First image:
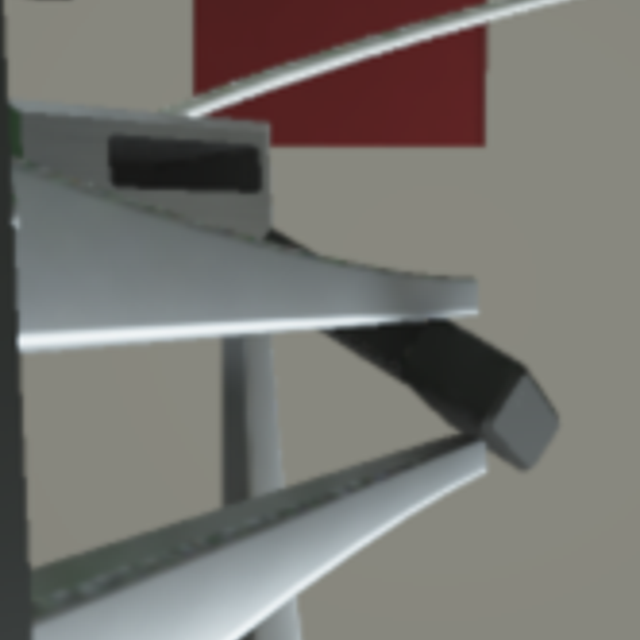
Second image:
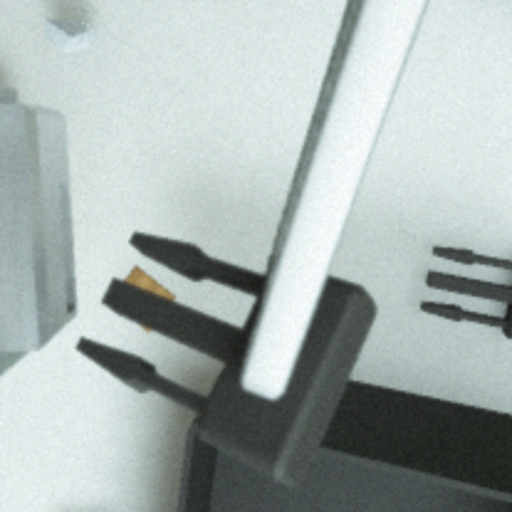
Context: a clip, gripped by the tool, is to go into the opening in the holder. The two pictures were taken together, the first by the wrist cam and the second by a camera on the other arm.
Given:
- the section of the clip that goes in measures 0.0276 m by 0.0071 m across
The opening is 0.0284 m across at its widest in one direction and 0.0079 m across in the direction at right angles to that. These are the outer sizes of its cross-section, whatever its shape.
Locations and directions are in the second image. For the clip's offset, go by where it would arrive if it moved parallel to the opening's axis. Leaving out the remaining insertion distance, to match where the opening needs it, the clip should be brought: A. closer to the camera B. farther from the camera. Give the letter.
B
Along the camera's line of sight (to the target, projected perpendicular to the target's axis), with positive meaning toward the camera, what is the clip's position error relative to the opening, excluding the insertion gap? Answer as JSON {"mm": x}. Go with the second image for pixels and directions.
{"mm": 17}
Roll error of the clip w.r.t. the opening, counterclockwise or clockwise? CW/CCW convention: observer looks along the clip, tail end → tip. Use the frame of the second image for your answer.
Clockwise
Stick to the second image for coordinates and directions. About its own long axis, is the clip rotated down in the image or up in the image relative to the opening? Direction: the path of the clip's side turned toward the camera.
Up
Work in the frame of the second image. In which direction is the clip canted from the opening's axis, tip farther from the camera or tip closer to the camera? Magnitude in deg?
29.9 deg farther
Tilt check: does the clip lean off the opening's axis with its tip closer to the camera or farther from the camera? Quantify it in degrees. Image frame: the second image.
29.9 deg farther
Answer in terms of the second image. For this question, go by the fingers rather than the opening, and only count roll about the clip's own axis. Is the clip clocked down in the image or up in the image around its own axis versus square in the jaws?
Up
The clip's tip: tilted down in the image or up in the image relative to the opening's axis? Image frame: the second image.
Up
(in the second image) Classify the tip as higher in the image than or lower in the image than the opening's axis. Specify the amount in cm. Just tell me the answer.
1.0 cm lower
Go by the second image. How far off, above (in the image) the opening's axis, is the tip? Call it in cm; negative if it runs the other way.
-1.0
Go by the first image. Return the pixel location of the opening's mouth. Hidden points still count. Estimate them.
[189, 165]
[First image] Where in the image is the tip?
[288, 276]
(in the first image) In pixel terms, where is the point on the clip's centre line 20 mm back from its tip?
[392, 341]
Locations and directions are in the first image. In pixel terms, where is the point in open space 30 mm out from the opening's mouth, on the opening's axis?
[321, 141]
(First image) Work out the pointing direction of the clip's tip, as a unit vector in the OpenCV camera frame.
[-0.80, -0.47, 0.38]
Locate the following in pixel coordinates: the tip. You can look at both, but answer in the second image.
[114, 295]
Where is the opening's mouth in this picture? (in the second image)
[67, 246]
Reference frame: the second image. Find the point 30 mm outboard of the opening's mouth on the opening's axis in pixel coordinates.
[211, 241]
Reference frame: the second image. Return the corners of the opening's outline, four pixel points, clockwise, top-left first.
[59, 180], [67, 179], [75, 308], [67, 315]
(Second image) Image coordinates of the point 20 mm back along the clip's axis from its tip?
[201, 332]
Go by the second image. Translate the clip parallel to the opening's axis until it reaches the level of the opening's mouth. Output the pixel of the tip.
[49, 296]
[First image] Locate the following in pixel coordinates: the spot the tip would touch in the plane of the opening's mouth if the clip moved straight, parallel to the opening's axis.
[235, 280]
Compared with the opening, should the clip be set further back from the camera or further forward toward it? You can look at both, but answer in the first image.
Further forward
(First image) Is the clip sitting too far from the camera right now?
Yes
